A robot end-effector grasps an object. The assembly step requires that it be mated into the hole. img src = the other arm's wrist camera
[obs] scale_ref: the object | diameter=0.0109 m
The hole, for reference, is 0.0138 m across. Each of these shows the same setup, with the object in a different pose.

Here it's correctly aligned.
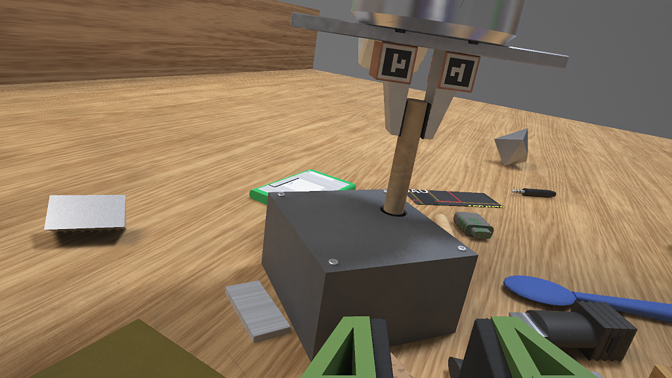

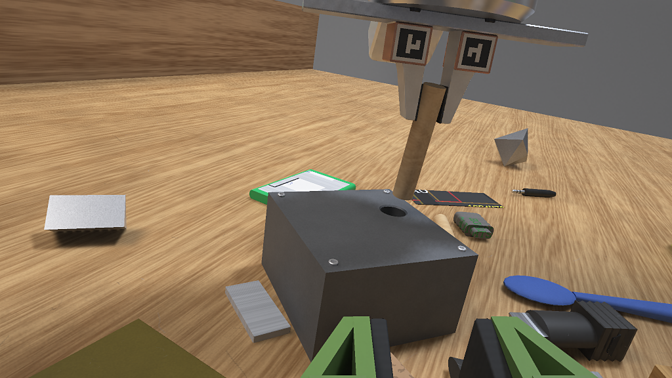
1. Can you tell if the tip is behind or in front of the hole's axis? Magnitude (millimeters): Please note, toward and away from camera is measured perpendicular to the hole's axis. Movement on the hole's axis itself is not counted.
1.0 mm behind

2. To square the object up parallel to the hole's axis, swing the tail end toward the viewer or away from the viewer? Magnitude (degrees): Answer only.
4.3 degrees away

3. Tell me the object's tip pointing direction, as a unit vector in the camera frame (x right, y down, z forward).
[-0.19, 0.88, 0.43]

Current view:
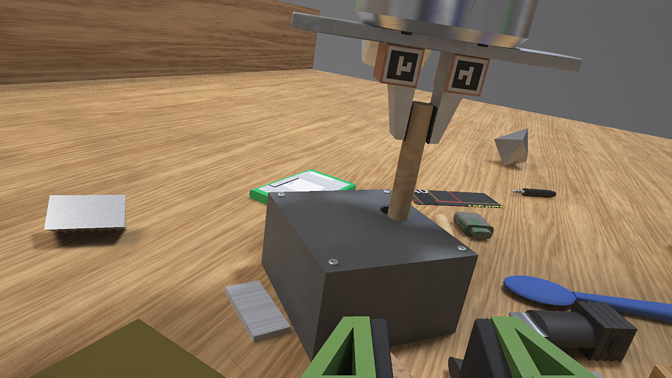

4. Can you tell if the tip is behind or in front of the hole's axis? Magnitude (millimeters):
7.3 mm in front

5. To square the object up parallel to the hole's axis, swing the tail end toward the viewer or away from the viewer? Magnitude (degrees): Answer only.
0.0 degrees

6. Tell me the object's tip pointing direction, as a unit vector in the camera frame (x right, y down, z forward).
[-0.14, 0.93, 0.35]

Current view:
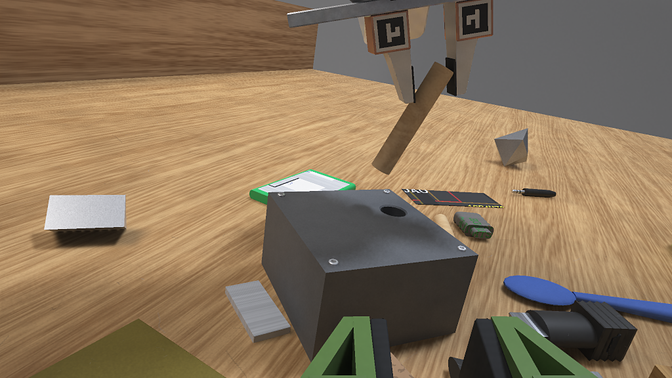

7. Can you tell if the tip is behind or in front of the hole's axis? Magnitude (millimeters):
0.7 mm behind

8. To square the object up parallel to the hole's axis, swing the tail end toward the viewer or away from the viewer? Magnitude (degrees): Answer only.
5.9 degrees toward

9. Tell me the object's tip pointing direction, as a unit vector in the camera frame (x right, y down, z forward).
[-0.50, 0.82, 0.28]

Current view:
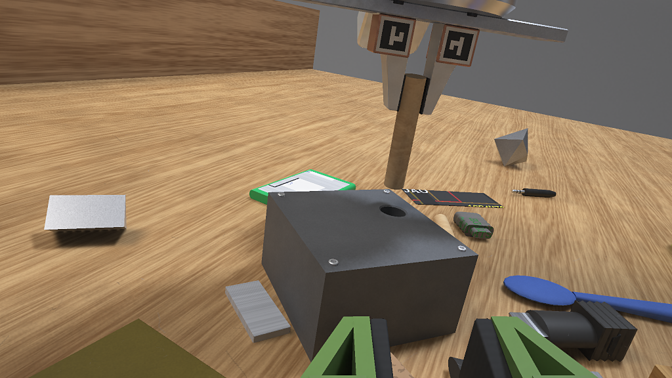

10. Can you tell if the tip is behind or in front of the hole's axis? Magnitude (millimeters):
7.6 mm behind

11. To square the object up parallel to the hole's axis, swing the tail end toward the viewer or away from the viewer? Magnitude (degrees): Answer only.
6.5 degrees away

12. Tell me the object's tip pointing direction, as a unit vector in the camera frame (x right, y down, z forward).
[-0.11, 0.89, 0.45]

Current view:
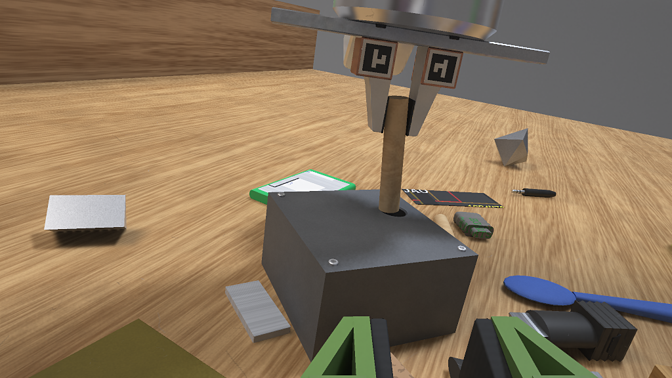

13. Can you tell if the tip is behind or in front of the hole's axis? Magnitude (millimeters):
0.8 mm in front

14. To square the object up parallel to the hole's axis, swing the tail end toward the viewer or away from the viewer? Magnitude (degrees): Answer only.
1.9 degrees away

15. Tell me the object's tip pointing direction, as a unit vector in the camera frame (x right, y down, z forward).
[-0.03, 0.93, 0.36]

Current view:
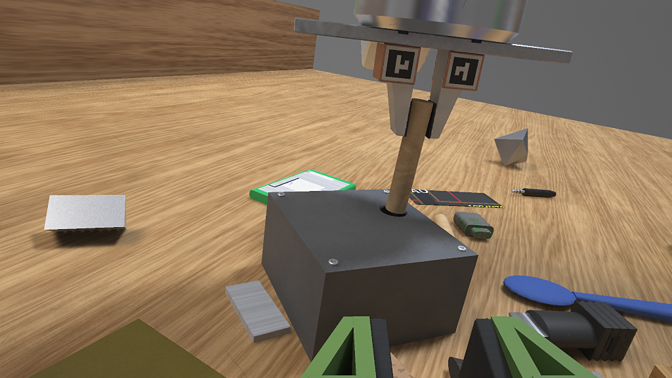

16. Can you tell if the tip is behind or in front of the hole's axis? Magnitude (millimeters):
1.3 mm behind

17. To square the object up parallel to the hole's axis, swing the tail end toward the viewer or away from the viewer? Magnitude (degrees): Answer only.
0.5 degrees toward

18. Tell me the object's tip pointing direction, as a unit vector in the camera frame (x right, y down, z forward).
[-0.18, 0.92, 0.35]

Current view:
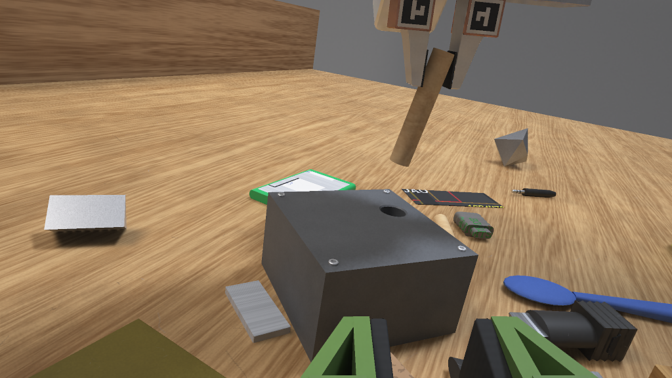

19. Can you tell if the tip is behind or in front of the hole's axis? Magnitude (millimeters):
5.8 mm behind

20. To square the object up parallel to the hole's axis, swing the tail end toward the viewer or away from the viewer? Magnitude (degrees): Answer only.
3.0 degrees toward

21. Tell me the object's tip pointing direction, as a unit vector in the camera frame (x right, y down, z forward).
[-0.32, 0.89, 0.32]
